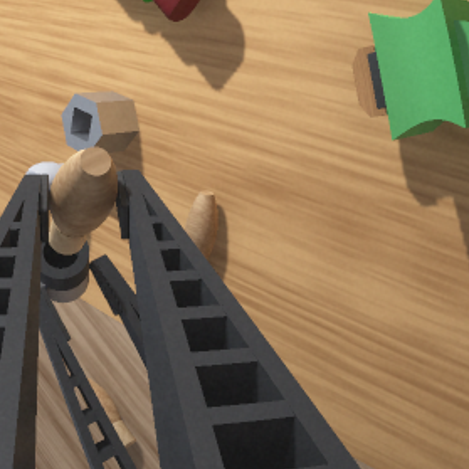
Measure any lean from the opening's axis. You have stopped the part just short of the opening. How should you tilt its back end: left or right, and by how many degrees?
Left, 8°

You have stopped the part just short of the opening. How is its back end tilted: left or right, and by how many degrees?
Right, 8°

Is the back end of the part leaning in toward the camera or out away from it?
toward

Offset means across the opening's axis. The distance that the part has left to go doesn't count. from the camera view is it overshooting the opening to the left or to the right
to the right

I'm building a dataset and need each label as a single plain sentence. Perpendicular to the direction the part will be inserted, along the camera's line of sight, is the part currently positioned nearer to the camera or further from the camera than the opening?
It is positioned nearer to the camera.
